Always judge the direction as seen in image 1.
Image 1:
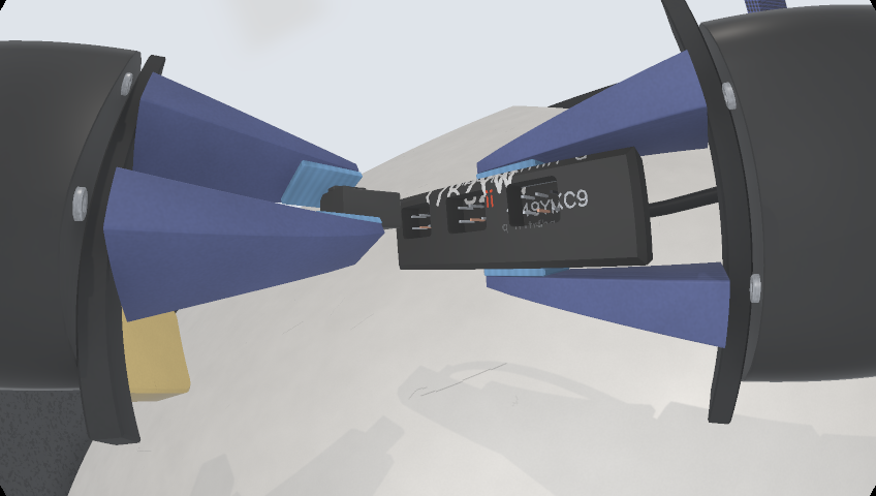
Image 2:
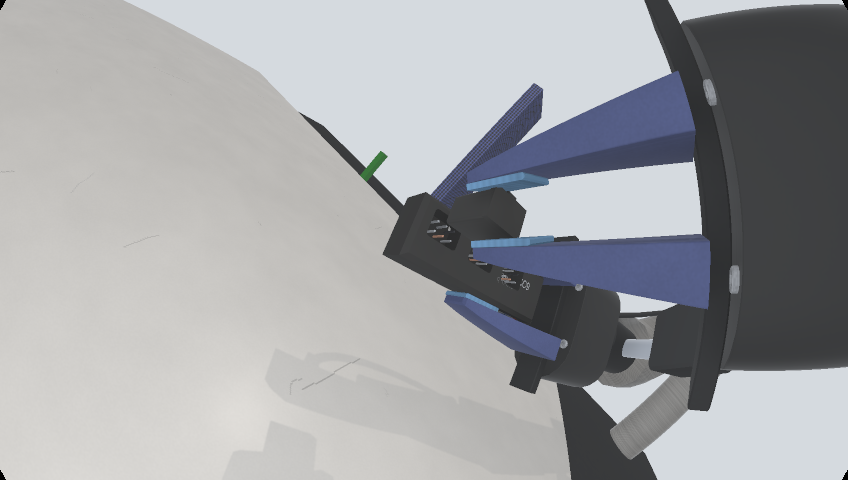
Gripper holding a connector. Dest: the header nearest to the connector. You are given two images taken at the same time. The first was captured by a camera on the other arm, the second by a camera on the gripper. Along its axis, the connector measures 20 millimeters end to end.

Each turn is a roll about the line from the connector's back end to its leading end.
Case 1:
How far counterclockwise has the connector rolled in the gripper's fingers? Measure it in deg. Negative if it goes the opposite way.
-32
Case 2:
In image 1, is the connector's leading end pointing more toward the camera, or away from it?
away
